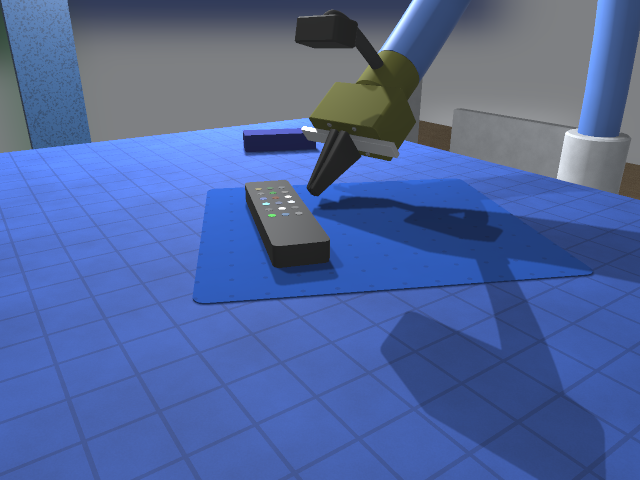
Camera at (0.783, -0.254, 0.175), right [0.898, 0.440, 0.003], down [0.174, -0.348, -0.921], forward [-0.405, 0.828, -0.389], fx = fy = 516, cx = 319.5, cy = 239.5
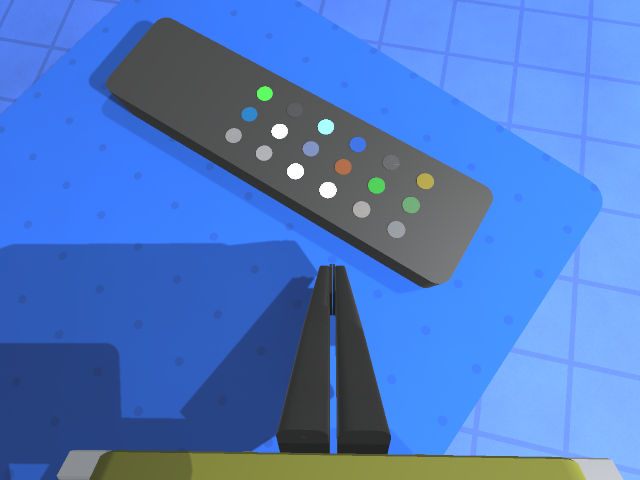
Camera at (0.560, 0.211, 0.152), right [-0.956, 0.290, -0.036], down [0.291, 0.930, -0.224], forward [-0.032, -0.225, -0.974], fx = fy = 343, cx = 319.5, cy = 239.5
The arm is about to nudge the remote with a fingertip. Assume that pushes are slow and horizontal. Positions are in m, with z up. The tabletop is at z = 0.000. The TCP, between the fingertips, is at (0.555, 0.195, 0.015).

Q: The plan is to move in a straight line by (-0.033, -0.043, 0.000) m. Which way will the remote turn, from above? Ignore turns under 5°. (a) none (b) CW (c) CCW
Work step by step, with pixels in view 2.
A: The push goes from (332, 275) to (375, 157).
In view 2, it goes mostly up.
The center of mass is at (290, 146). Projected to the push's height, it's at (288, 140).
The push's line passes right of the center of mass.
Pushing up, right of the center of mass, turns it counterclockwise.
Answer: c

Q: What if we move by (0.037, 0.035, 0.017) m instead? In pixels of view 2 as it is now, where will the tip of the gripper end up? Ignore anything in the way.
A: (256, 404)

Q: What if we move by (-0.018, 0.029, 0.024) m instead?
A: (414, 335)
